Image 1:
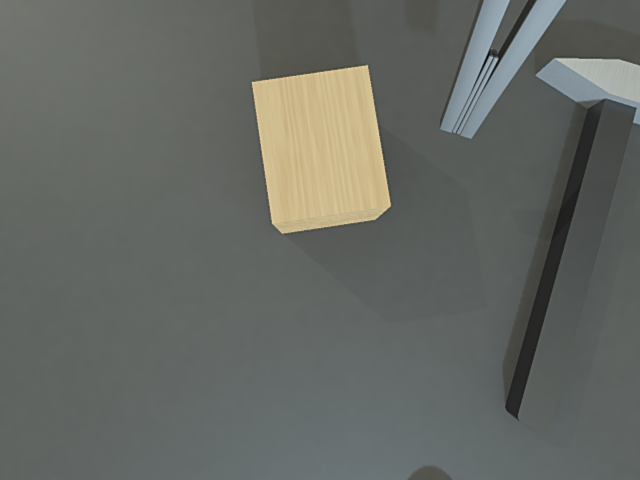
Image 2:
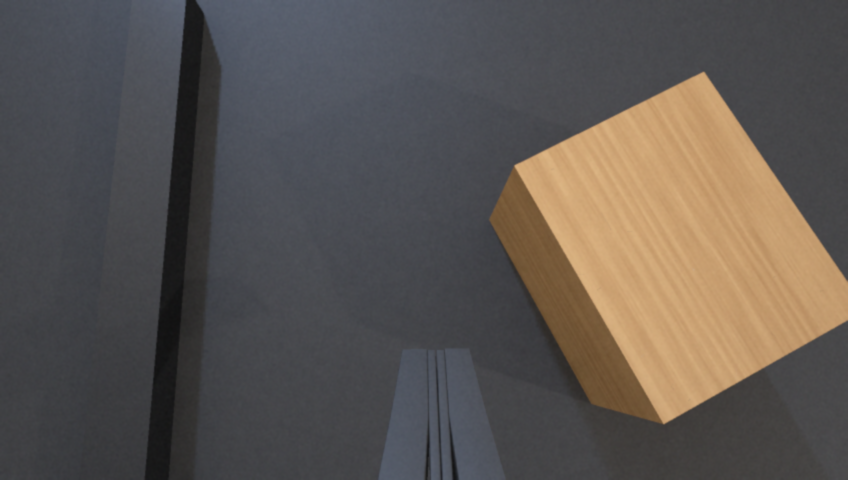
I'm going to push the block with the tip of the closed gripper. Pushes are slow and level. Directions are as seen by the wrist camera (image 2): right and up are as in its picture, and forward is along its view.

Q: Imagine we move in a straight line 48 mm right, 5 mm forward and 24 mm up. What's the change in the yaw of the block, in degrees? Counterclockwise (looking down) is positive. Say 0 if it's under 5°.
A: 0
